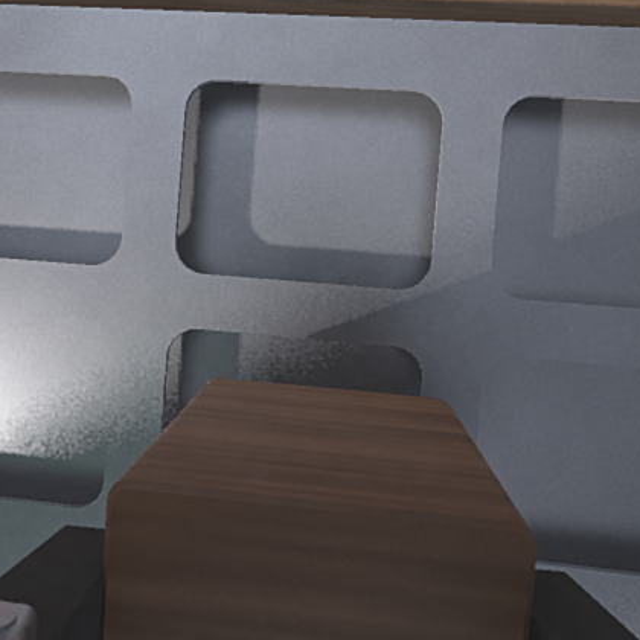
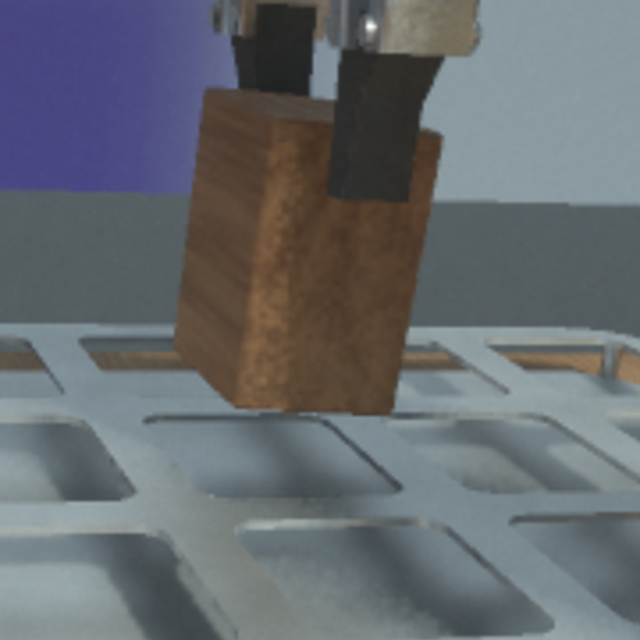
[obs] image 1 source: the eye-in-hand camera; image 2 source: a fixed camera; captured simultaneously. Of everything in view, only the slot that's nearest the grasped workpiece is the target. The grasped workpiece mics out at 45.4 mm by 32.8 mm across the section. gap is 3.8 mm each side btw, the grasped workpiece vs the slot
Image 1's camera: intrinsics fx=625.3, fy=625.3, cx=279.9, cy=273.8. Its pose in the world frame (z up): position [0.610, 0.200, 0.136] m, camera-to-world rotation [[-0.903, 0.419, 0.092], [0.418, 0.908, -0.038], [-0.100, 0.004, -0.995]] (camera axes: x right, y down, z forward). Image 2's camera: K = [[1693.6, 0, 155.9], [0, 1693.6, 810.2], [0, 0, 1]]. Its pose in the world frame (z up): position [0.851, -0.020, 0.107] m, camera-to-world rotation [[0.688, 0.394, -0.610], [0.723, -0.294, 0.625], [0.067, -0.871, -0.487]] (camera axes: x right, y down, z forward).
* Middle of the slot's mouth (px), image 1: (286, 435)
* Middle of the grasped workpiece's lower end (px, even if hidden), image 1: (320, 473)
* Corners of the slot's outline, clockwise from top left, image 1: (168, 326), (425, 348), (409, 548), (154, 517)
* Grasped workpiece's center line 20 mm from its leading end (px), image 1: (316, 522)
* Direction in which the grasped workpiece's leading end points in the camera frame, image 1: [0.10, -0.06, 0.99]
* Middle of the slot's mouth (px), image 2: (268, 452)
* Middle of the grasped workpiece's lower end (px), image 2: (278, 381)
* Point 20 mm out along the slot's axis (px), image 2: (278, 350)
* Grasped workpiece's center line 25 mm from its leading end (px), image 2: (297, 251)
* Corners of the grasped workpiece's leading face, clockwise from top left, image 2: (173, 349), (315, 357), (391, 417), (234, 409)
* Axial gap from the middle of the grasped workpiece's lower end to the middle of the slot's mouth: 1.2 cm
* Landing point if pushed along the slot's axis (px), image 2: (272, 440)
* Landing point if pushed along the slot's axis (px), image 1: (322, 455)
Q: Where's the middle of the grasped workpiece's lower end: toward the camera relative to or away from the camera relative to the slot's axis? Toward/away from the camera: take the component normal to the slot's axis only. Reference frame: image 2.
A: Away
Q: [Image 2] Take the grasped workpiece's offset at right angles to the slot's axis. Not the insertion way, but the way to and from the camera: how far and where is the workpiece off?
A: 8 mm too far from the camera
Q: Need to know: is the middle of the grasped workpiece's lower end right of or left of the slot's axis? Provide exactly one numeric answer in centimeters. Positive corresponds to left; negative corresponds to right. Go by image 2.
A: -0.1
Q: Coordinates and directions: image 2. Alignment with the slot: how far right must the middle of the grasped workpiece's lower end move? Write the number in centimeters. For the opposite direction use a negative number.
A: -0.1
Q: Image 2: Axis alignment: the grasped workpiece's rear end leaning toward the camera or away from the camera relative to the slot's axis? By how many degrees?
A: 1° away
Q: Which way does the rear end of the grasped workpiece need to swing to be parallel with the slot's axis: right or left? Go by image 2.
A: Left
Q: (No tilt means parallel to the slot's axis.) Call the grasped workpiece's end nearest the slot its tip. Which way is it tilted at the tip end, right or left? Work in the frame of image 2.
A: left
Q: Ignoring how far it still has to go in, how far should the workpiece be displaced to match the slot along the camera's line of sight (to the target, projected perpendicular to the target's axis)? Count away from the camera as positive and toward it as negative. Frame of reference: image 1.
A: -2 mm
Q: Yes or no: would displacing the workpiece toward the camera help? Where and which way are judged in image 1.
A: Yes
